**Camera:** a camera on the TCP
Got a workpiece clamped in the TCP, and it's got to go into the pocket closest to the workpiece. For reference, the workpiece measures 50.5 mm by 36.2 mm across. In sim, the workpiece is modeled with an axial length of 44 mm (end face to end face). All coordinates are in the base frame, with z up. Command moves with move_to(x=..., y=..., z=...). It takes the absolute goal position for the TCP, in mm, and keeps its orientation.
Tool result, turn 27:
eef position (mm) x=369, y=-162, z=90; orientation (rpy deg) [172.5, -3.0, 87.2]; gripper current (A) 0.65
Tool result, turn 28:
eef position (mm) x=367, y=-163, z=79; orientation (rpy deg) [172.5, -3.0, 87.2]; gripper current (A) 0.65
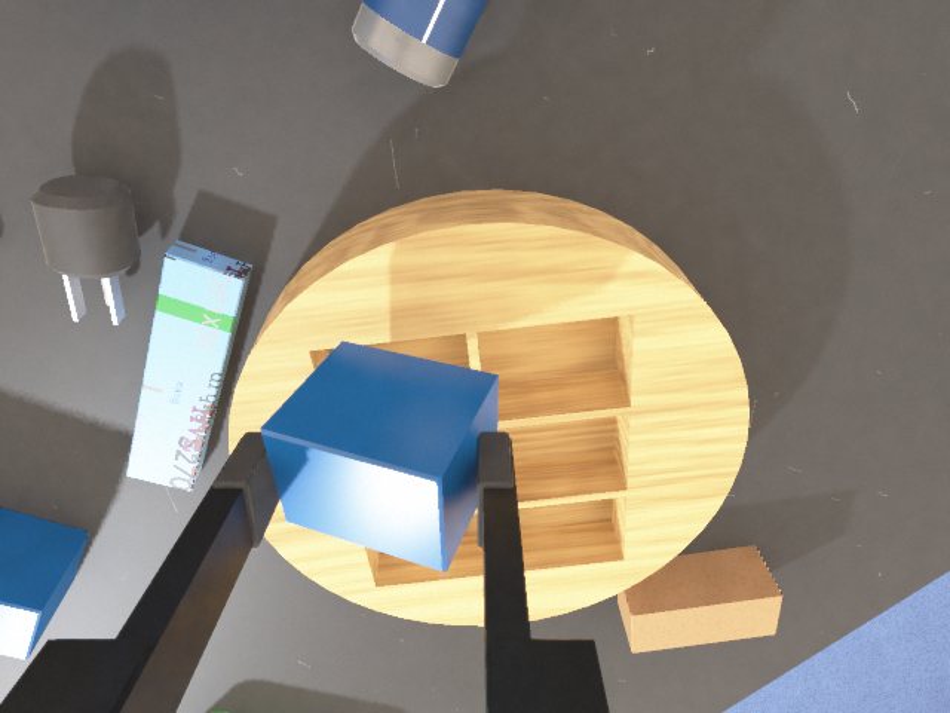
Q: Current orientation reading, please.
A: [172.5, -3.0, 87.2]
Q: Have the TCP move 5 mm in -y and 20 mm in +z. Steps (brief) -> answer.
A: Now at x=367, y=-163, z=79
Move by x=0, y=-5, z=20
x: 367 + 0 = 367
y: -163 - 5 = -168
z: 79 + 20 = 99
=> move_to(x=367, y=-168, z=99)
